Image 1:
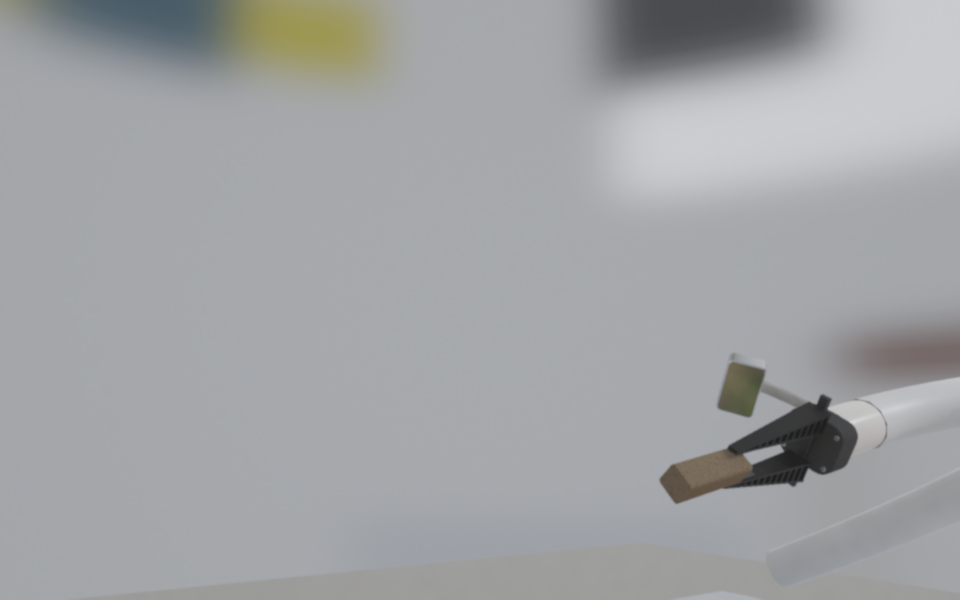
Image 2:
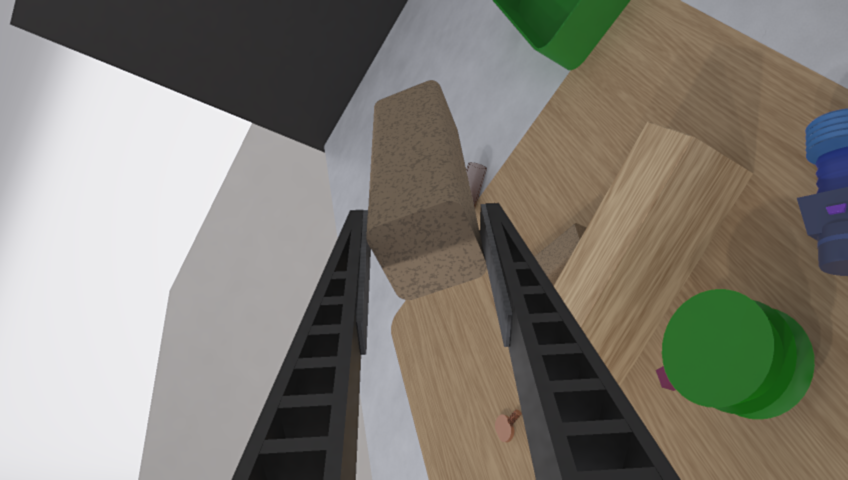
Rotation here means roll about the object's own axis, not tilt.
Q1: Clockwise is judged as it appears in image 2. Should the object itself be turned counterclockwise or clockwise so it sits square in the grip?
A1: Clockwise

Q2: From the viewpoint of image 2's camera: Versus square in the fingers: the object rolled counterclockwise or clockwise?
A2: Counterclockwise

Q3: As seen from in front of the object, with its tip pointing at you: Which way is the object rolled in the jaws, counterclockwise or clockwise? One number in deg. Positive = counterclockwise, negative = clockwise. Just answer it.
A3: -20
